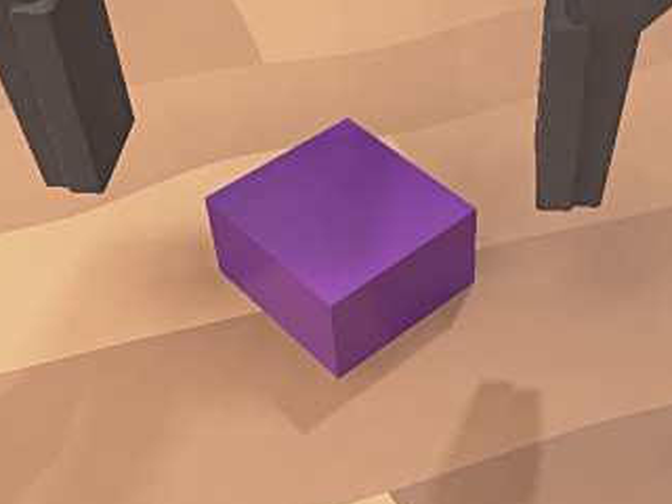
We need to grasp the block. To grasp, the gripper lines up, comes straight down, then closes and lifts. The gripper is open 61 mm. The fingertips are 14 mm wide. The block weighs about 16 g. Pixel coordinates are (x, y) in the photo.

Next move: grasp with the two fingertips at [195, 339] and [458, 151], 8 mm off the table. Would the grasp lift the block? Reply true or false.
true
